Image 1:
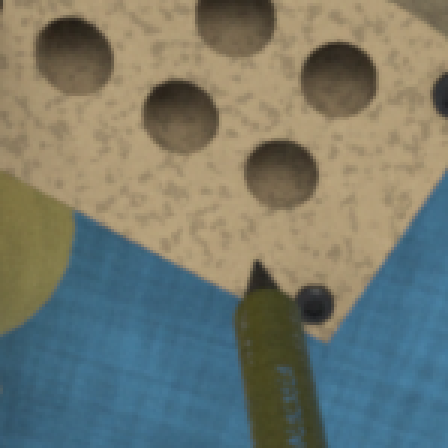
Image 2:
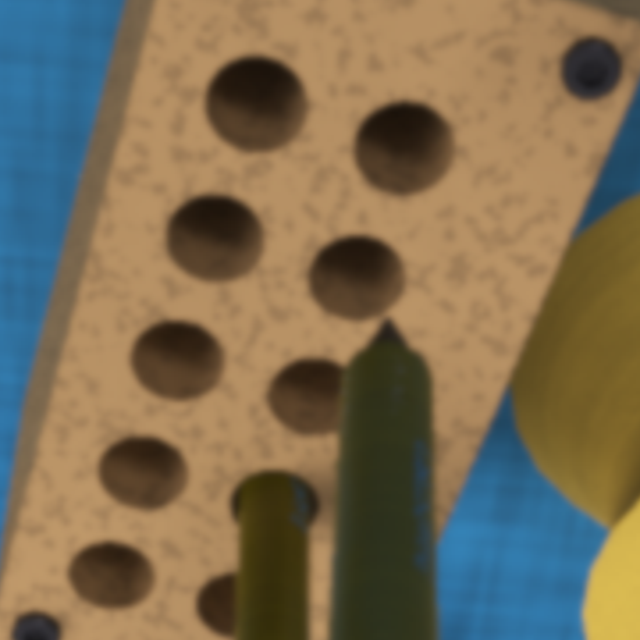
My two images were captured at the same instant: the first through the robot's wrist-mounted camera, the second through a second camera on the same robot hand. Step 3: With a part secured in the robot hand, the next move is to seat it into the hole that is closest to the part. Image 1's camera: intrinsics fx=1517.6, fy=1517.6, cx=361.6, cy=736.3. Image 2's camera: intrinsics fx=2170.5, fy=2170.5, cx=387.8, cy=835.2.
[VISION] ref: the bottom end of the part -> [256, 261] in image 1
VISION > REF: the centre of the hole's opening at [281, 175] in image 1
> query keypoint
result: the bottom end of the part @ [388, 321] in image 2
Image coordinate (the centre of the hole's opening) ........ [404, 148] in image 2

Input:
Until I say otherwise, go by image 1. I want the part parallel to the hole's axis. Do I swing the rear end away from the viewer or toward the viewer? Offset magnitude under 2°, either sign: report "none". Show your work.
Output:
Leading end at [256, 261]
30 mm back along its center line: [280, 397]
If it were straight, that would be at [244, 399]
The difference has a component of 4.7 px toward the viewer
At about 7.33 px/mm, that's 4.7 / 7.33 = 0.6 mm
Its rear end leans asin(0.6 / 30) = 1° that way, so its leading end points away from the viewer
=> none
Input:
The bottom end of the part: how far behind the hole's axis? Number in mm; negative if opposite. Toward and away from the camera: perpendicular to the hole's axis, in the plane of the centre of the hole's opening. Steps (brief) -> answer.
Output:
Image 1: leading end at [256, 261], hole at [281, 175]
Image 2: leading end at [388, 321], hole at [404, 148]
Let g be the gap along the axis, d the offset away from image 1's camera, and s the offset to the right in image 1
s ≈ -2.3 mm
In image 1 it looks 10.6 mm out along the axis: 0.46 g + 0.89 d + 0.01 s = 10.6
In image 2 it looks -2.7 mm across the axis (right is positive): 1.0 d - 0.04 s = -2.7
Solving: g = 28.5 mm, d = -2.8 mm
=> -2.8
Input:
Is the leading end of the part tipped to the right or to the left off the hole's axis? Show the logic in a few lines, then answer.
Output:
Leading end at [256, 261]
30 mm back along its center line: [280, 397]
If it were straight, that would be at [244, 399]
The difference has a component of 35.8 px to the right
At about 8.79 px/mm, that's 35.8 / 8.79 = 4.1 mm
Its rear end leans asin(4.1 / 30) = 8° that way, so its leading end points to the left
=> Left
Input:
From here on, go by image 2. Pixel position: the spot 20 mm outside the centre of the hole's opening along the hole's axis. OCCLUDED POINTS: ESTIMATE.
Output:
[411, 249]
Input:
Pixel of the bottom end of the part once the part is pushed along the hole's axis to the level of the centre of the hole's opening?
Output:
[380, 172]
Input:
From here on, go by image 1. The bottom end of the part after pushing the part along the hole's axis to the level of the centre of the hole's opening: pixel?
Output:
[265, 155]
